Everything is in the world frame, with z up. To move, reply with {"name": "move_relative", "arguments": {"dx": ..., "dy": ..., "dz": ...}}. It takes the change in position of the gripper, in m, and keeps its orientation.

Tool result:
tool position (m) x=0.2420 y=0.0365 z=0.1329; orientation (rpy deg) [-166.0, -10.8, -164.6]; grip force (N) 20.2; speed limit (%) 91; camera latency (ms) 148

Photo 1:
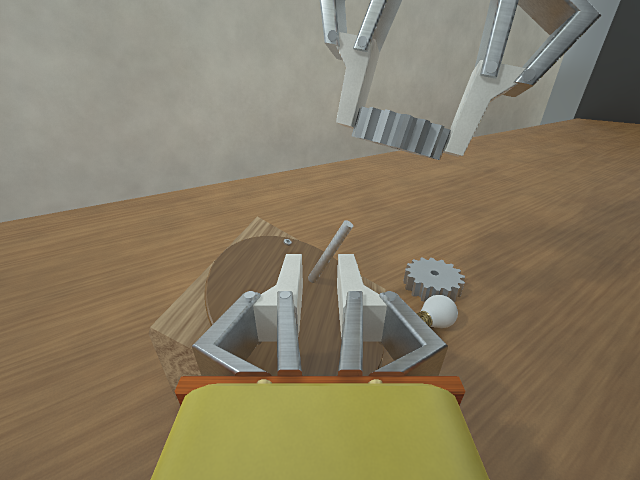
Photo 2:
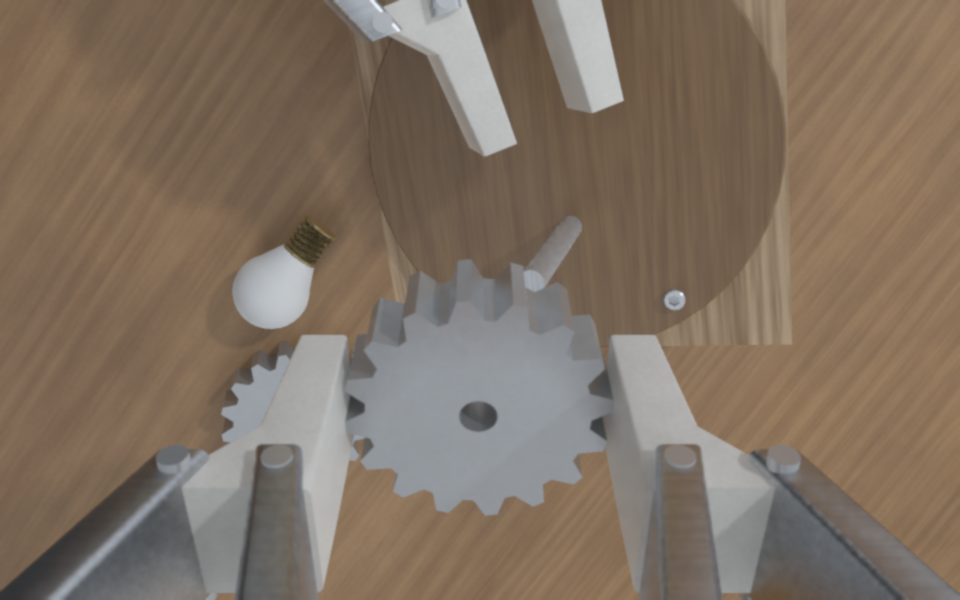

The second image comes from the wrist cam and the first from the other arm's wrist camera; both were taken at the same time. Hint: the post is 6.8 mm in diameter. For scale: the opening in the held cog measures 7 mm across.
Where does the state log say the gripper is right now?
x=0.2420 y=0.0365 z=0.1329
